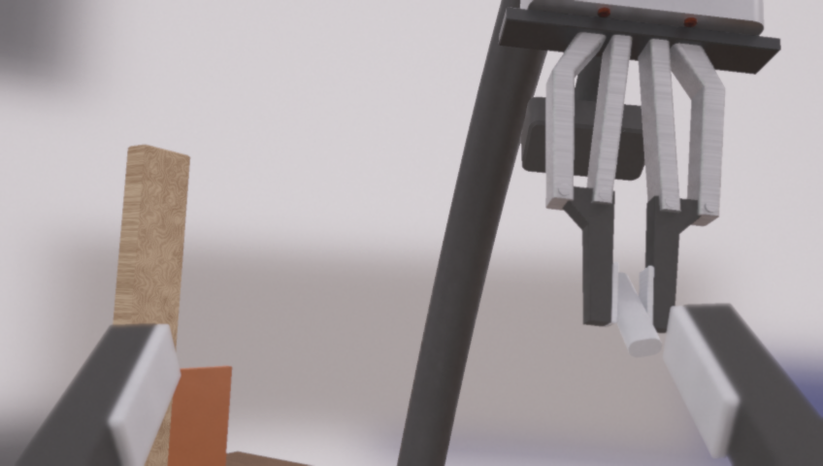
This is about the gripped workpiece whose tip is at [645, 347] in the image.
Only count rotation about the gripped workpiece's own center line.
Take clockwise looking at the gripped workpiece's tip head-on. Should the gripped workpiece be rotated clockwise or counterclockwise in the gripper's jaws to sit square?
Clockwise

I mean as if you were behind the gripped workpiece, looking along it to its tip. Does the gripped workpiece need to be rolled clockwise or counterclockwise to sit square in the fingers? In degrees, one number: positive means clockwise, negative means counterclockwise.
-19

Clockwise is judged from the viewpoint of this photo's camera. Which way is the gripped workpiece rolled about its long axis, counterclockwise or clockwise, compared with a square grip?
Counterclockwise
